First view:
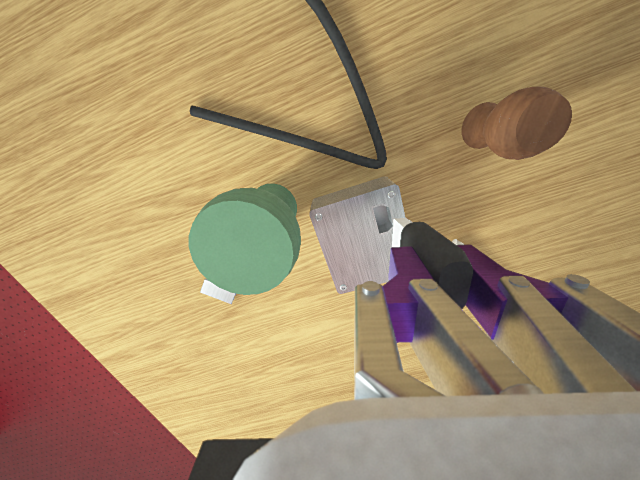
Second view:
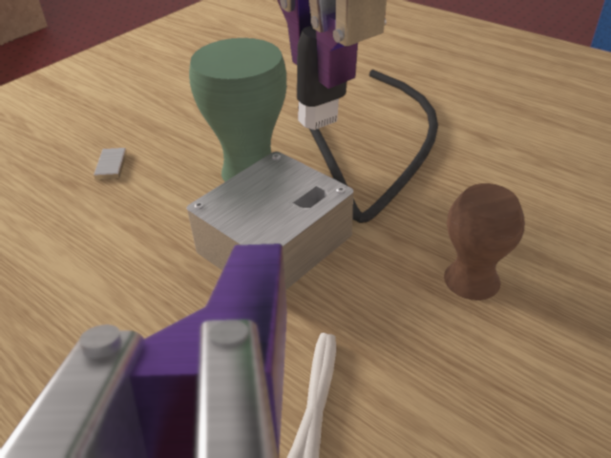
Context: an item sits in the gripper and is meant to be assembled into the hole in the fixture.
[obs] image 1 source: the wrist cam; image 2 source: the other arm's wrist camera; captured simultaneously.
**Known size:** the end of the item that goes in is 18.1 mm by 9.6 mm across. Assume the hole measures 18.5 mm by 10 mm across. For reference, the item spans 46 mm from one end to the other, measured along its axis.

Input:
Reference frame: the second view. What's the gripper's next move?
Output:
Swing the item's tail end 3° left and 4° to the far side, pivoting on its leading end. Turn it 16° counterclockwise, as seen from its tail end. Shift the item 5.1 mm left and 3.3 mm to the near side. Then slide it straight in.

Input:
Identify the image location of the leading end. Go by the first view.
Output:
x=402, y=236

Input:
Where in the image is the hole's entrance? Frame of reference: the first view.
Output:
x=383, y=218

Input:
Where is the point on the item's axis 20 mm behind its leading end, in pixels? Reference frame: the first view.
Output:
x=419, y=253

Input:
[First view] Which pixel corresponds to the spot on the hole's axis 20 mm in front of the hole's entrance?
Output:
x=390, y=229

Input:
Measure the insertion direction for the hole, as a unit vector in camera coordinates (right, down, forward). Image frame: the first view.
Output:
[0.01, -0.41, 0.91]

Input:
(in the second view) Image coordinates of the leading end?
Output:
x=320, y=120

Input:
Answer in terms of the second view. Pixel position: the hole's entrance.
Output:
x=311, y=198

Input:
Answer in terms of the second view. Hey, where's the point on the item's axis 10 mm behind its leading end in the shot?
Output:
x=321, y=102

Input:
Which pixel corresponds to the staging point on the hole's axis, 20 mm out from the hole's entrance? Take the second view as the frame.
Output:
x=310, y=166

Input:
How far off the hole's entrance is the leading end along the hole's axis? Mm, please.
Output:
44.0 mm

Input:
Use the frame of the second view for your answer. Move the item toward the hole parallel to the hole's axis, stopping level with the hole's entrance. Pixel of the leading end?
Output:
x=321, y=193

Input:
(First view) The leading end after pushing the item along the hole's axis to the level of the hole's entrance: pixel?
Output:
x=384, y=209

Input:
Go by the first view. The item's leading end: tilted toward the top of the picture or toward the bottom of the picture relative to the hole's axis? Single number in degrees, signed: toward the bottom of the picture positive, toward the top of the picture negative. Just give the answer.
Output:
+1
